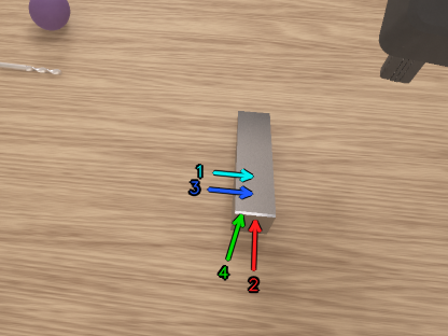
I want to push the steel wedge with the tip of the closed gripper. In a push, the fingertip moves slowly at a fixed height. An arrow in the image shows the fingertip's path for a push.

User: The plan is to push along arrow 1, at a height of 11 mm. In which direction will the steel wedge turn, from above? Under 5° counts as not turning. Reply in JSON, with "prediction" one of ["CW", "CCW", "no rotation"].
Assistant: {"prediction": "CW"}
